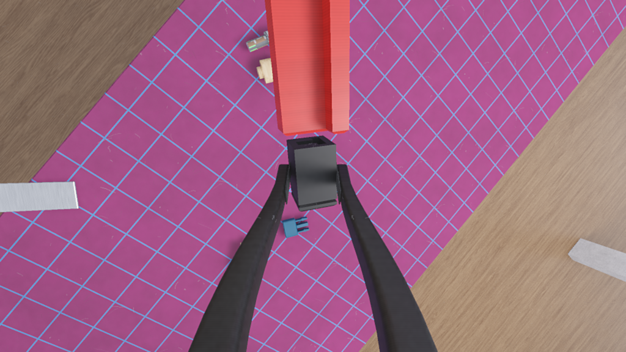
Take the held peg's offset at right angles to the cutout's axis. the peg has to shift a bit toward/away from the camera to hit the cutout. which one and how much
away, 68.1 mm

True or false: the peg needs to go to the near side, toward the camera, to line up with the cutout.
False
